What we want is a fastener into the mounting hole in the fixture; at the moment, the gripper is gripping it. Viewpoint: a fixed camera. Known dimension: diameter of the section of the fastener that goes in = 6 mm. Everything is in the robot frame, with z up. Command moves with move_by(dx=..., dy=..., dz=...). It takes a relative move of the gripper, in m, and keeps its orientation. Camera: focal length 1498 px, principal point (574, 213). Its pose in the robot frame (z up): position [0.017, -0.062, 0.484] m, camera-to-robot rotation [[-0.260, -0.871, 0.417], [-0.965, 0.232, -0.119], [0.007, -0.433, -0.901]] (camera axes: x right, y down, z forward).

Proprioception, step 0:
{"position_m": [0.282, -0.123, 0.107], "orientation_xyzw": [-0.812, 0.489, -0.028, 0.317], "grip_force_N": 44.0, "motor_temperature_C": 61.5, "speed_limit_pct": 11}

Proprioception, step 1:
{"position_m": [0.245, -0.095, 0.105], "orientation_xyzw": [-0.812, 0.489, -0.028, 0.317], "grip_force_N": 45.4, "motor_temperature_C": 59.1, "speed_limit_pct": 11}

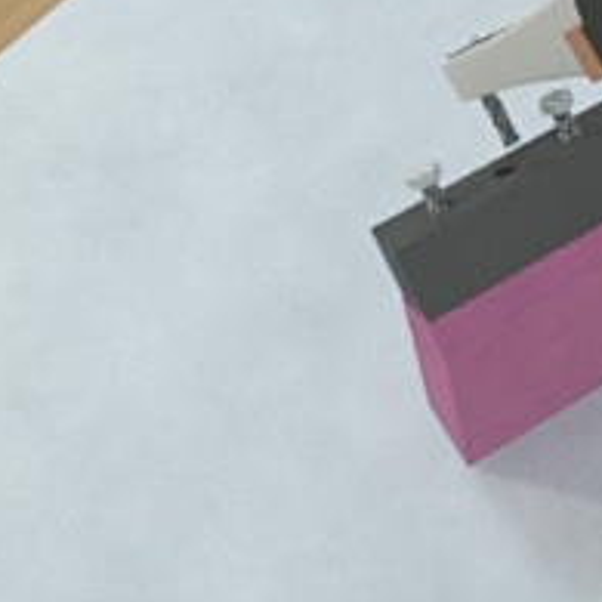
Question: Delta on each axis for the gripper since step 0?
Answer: [-0.037, 0.028, -0.002]
